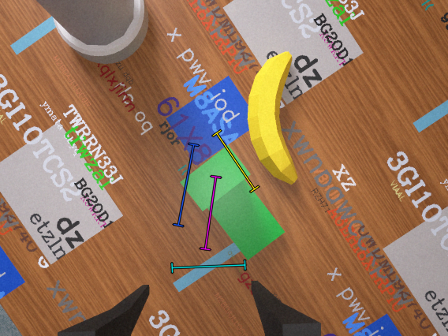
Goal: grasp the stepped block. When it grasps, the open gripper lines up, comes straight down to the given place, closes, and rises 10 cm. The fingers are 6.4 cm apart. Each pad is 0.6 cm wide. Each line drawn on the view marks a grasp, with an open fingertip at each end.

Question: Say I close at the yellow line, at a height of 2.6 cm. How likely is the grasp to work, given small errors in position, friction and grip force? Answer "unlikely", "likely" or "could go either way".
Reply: likely
